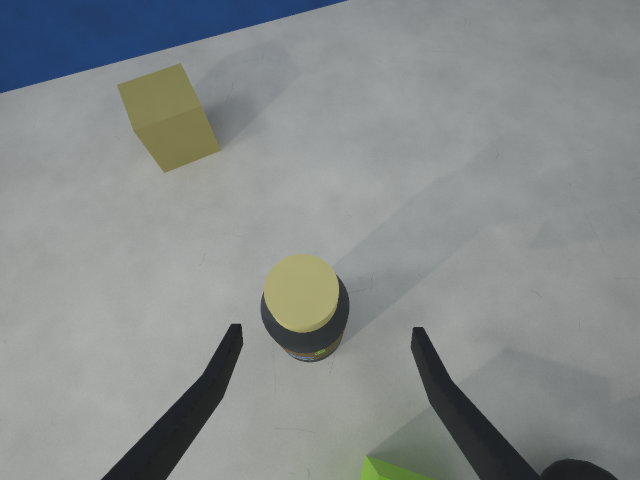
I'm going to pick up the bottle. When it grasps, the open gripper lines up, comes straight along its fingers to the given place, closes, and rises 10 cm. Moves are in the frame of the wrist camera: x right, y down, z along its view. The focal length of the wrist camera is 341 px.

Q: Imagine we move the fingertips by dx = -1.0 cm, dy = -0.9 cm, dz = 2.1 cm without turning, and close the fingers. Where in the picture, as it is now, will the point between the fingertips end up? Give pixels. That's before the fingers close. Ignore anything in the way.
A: (305, 305)

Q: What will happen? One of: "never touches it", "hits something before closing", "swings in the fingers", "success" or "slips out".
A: success
